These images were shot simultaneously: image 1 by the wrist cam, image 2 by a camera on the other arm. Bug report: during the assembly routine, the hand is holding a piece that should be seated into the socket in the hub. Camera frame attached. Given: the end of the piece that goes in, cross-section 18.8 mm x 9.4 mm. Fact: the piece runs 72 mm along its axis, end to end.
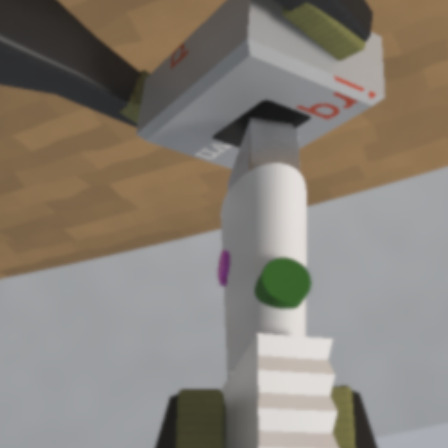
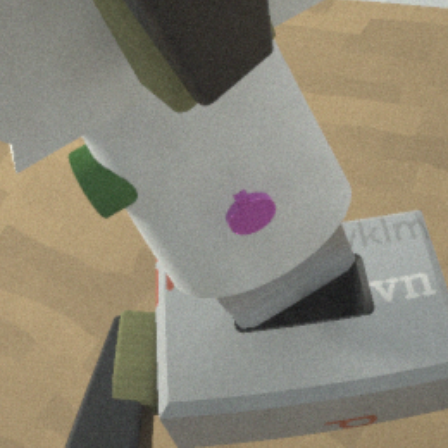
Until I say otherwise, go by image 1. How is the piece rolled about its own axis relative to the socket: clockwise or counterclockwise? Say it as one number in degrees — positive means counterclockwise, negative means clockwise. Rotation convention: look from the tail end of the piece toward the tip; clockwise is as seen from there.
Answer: 20

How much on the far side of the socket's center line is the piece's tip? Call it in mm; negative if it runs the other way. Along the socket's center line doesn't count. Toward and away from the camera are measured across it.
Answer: -2

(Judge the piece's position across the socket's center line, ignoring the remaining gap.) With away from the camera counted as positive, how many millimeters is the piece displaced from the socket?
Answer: -2 mm

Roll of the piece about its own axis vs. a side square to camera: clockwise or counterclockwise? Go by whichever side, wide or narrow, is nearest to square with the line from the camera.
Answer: Clockwise

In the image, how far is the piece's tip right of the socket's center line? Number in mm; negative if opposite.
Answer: 0

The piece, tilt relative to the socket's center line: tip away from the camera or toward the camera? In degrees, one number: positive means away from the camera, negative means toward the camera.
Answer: 13

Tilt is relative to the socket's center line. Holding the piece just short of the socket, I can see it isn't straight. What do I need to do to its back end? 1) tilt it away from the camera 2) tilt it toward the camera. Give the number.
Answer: 1

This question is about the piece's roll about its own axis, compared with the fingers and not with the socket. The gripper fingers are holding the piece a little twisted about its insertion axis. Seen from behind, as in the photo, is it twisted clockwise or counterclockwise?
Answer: Clockwise

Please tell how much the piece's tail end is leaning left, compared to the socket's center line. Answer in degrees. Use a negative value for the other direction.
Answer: -4

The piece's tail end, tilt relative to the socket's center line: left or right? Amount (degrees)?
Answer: Right, 4 degrees
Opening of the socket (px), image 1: [259, 127]
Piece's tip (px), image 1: [261, 147]
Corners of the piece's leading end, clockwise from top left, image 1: [250, 118], [291, 124], [270, 173], [232, 168]
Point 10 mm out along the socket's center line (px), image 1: [257, 172]
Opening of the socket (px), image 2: [300, 292]
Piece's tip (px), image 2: [288, 278]
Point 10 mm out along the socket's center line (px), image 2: [298, 256]
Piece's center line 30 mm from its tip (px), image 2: [218, 160]
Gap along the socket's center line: 5 mm
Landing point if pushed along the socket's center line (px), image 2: [290, 296]
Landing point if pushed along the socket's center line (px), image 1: [262, 124]

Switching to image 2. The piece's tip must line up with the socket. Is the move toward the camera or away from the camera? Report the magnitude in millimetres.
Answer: Away, 1 mm
